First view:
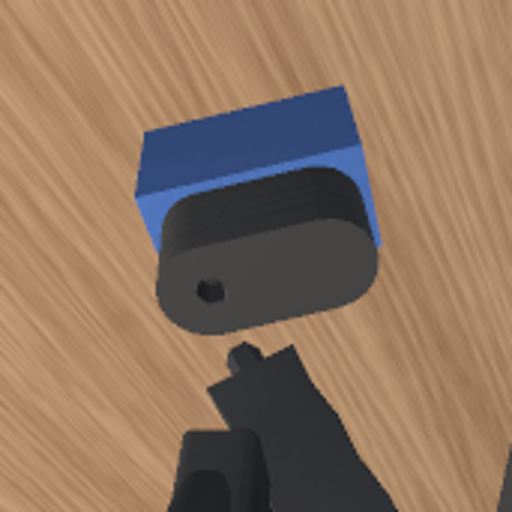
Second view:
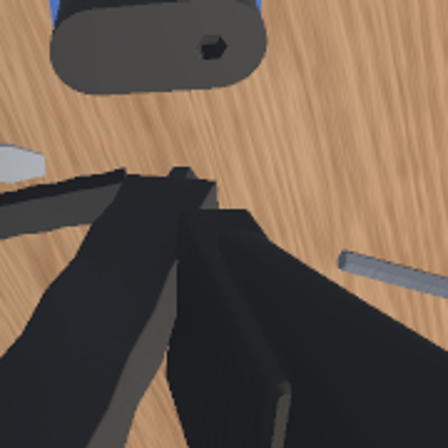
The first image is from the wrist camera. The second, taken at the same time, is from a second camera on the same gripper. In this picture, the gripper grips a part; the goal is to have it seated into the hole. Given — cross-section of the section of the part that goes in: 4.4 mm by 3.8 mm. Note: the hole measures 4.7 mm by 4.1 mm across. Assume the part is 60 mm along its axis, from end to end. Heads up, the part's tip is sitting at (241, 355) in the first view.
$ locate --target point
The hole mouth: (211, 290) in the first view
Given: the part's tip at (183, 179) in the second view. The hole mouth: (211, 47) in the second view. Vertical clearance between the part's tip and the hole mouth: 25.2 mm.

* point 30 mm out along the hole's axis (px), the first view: (210, 427)
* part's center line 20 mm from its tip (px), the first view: (308, 471)
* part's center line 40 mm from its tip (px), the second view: (56, 407)
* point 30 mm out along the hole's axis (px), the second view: (234, 162)
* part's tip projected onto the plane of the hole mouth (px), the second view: (174, 83)
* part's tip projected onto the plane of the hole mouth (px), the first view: (238, 247)
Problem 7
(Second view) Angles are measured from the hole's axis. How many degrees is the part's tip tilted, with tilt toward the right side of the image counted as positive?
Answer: 17°
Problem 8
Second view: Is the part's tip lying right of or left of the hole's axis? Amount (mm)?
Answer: left, 6.2 mm
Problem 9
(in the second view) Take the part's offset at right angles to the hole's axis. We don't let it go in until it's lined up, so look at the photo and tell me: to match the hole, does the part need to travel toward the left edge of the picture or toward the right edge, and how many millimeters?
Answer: Toward the right edge, 6.2 mm
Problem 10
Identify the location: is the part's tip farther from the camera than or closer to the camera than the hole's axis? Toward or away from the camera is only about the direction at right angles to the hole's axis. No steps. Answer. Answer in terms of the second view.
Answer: farther
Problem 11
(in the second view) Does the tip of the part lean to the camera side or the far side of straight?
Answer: It leans to the far side, by 10°.
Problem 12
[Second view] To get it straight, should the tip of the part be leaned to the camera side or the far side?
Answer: Lean it 10° to the camera side.
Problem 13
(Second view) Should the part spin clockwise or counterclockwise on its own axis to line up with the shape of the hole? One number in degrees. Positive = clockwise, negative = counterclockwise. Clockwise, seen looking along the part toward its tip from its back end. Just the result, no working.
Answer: 4
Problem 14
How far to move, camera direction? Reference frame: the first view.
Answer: 7.3 mm away from the camera.
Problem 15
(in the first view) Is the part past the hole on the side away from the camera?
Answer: No
